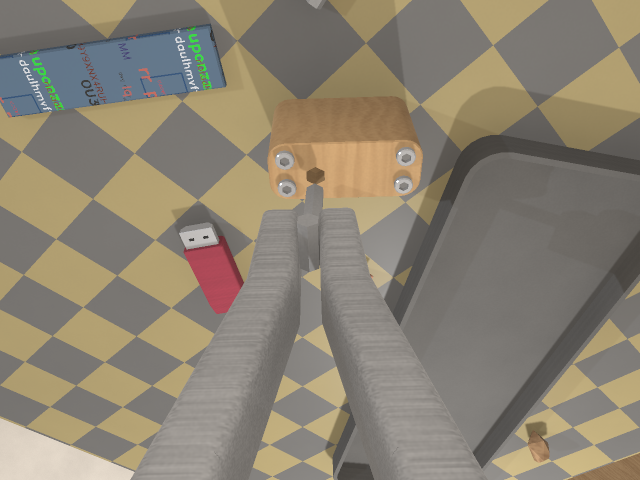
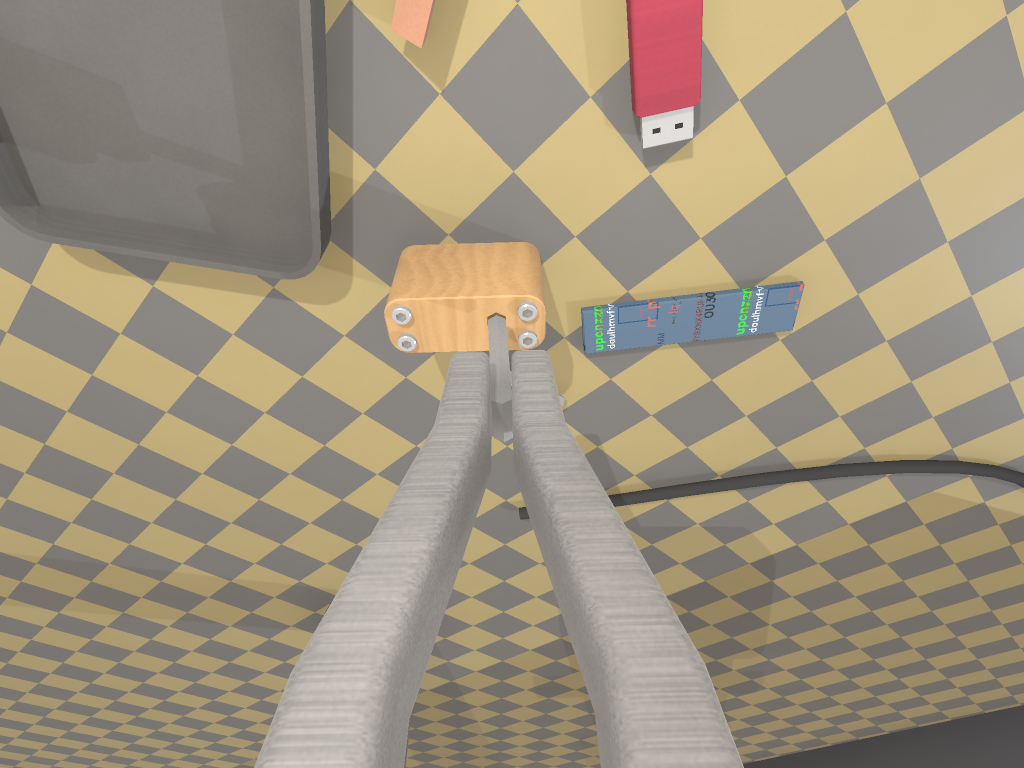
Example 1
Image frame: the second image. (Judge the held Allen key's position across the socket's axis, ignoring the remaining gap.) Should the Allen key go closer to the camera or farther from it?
Farther

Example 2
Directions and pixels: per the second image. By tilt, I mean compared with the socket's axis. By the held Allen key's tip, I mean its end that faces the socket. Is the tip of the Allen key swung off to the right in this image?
No.

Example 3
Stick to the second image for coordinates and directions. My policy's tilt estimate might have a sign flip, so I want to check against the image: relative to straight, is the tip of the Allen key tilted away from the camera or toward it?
The tip is tilted toward the camera.

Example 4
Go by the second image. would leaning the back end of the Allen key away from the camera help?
no

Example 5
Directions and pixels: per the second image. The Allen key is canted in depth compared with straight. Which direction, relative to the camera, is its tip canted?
Toward the camera
